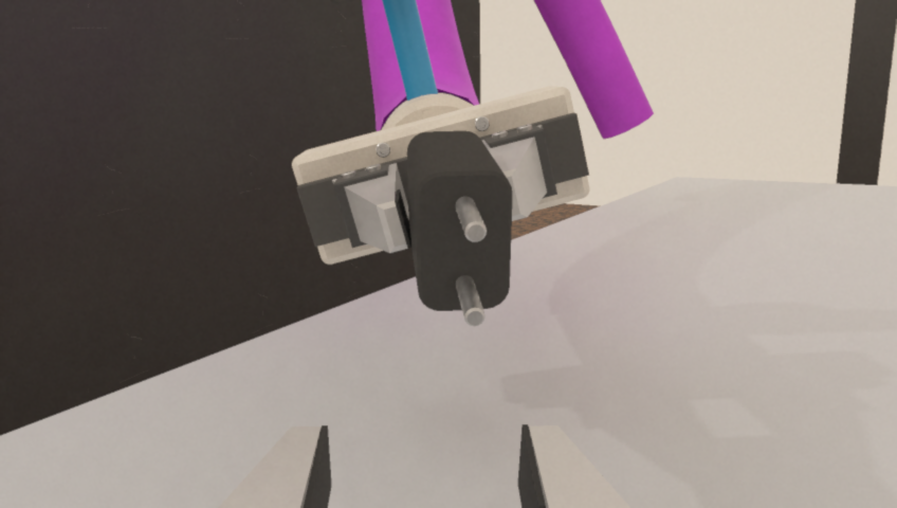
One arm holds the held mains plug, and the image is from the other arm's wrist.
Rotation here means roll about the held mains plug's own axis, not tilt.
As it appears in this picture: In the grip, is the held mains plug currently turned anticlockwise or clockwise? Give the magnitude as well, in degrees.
14° clockwise
